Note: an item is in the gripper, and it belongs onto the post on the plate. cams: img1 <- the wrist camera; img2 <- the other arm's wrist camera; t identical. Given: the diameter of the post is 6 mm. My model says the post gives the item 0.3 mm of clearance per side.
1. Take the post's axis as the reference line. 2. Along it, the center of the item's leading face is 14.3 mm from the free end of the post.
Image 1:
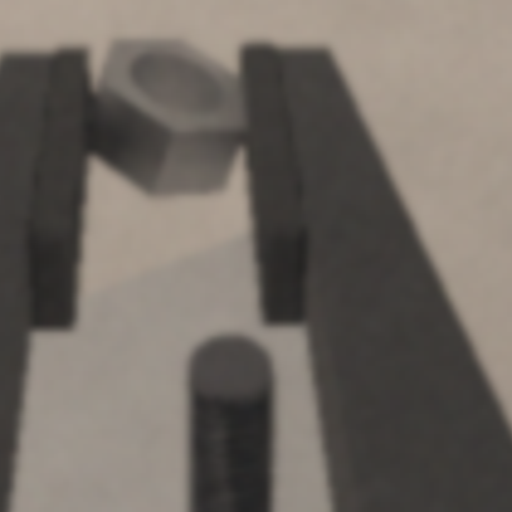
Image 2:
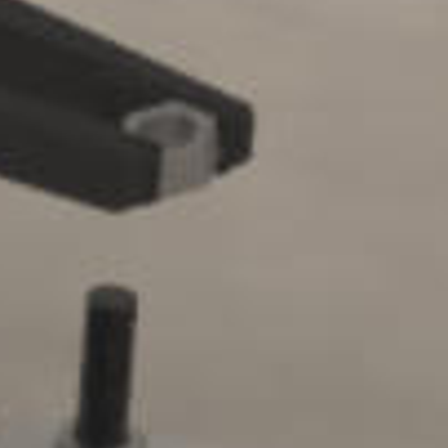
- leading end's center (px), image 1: [154, 148]
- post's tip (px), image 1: [230, 364]
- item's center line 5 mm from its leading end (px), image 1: [177, 83]
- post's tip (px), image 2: [112, 295]
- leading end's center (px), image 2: [171, 170]
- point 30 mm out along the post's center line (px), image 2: [132, 33]
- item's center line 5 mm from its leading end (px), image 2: [165, 132]
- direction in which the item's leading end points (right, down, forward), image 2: [0.14, 0.77, 0.62]
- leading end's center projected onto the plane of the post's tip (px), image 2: [160, 290]
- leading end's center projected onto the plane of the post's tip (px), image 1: [157, 334]
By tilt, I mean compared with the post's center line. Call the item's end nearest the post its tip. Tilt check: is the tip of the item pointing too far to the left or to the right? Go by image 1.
left
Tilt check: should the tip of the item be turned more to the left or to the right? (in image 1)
right
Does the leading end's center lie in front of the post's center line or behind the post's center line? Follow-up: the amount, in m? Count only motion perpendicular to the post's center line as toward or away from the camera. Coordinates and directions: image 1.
behind, 0.003 m
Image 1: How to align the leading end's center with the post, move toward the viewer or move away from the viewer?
toward
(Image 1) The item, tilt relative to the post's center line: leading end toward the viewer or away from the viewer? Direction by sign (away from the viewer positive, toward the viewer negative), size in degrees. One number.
-1
